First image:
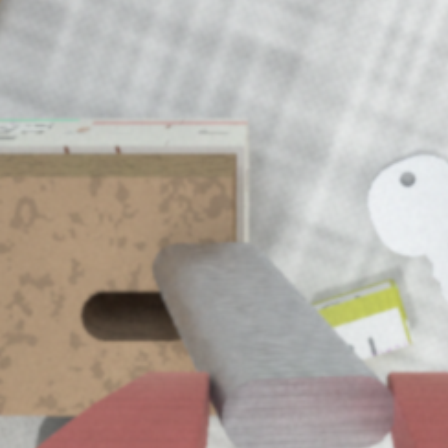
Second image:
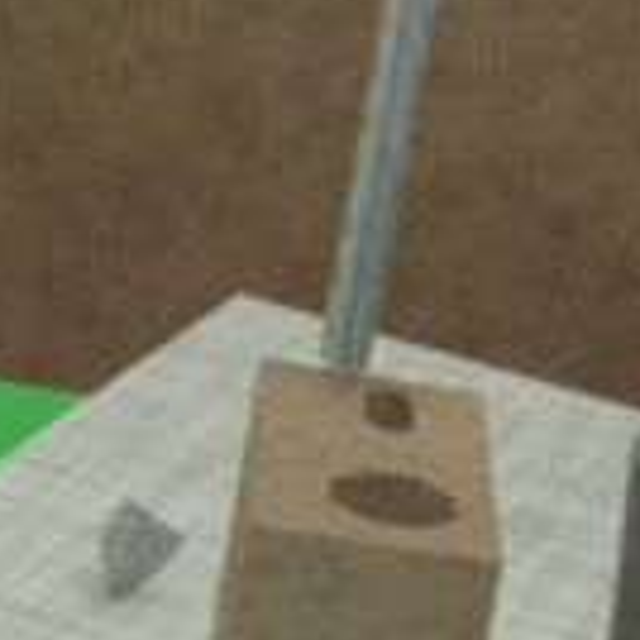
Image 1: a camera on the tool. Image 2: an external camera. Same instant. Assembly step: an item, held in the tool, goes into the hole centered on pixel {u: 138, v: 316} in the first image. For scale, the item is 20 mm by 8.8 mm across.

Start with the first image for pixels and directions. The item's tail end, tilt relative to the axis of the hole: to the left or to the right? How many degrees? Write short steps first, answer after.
Tip at [210, 268]
50 mm back along its center line: [250, 326]
If it were straight, that would be at [198, 324]
The difference has a component of 51.4 px to the right
At about 7.02 px/mm, that's 51.4 / 7.02 = 7.3 mm
Its tail end leans asin(7.3 / 50) = 8° that way, so its tip points to the left
Answer: 8 degrees right
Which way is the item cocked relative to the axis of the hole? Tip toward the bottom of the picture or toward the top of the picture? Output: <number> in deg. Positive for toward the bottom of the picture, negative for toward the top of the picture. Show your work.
Tip at [210, 268]
50 mm back along its center line: [250, 326]
If it were straight, that would be at [198, 324]
The difference has a component of 3.3 px toward the bottom of the picture
At about 6.89 px/mm, that's 3.3 / 6.89 = 0.5 mm
Its tail end leans asin(0.5 / 50) = 1° that way, so its tip points toward the top of the picture
Answer: -1
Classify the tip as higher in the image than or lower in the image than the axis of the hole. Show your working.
Tip at [210, 268], hole at [138, 316]
Gap along the axis ≈ 3.6 mm
Pushed straight in, it lands at [210, 264]
Its miss has a component of 51.7 px toward the top of the picture
Scale that way ≈ 5.62 px/mm
Offset = 51.7 / 5.62 = 9.2 mm
Answer: higher
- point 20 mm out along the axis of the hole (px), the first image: [129, 339]
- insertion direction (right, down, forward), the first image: [0.00, -0.23, 0.97]
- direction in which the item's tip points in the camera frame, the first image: [-0.15, -0.24, 0.96]
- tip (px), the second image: [343, 359]
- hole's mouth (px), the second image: [389, 410]
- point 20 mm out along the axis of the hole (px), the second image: [409, 307]
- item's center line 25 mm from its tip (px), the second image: [368, 227]
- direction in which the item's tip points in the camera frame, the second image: [-0.18, 0.98, 0.01]
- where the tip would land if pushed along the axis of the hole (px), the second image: [340, 377]
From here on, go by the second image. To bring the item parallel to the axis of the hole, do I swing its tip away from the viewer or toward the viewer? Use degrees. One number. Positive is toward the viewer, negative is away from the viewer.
-8
